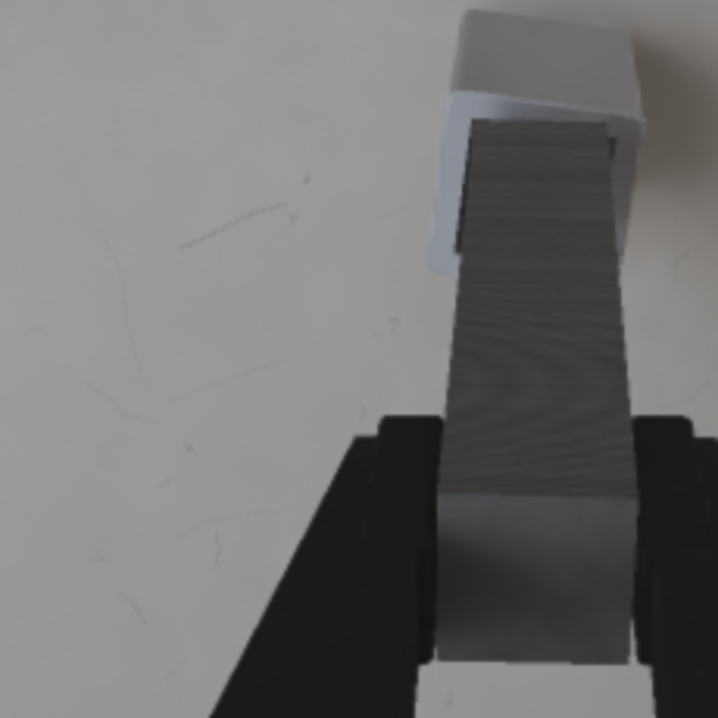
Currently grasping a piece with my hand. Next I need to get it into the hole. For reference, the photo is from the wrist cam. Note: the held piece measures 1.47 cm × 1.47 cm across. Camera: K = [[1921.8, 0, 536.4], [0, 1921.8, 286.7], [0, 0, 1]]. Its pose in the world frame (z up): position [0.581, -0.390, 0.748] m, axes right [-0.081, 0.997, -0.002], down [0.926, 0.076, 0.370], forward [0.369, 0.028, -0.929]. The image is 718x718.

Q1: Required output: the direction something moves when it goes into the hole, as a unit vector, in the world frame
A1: [0.00, 0.00, -1.00]
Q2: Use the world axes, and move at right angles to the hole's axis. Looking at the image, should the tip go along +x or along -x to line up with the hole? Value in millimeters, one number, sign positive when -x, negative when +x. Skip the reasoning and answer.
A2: -4
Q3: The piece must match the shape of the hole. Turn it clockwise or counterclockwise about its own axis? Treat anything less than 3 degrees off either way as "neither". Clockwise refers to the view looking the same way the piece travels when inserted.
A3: Clockwise
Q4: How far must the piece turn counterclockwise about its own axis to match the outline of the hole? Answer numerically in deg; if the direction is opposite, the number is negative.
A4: -6.6
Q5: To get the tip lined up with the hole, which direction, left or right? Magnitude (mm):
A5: 0 mm
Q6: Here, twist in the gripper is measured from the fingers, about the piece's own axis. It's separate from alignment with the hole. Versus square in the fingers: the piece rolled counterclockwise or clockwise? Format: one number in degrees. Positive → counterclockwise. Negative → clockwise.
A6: -1.3
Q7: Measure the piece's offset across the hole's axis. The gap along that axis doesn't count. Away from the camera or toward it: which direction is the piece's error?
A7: Toward the camera.
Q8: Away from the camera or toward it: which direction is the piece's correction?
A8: Away from the camera.
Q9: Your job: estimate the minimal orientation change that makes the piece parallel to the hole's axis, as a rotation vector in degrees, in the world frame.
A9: [0, -3, 0]
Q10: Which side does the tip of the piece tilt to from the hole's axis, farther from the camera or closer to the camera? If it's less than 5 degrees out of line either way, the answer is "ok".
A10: ok
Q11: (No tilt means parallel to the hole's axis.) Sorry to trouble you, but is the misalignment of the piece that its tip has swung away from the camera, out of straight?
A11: No
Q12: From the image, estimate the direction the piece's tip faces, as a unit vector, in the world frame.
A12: [-0.05, 0.00, -1.00]
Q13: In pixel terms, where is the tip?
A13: (538, 182)
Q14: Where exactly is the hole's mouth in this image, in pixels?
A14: (534, 196)
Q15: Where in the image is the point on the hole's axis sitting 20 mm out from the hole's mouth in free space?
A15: (533, 257)
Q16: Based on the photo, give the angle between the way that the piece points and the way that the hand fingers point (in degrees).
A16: 3.4 degrees
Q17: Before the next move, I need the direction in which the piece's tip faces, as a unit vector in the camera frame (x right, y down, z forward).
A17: [0.00, -0.42, 0.91]
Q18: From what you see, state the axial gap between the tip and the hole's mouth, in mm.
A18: 5 mm
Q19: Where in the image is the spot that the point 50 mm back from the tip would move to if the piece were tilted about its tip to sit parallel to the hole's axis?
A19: (537, 362)
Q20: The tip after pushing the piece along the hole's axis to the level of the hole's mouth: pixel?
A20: (538, 168)
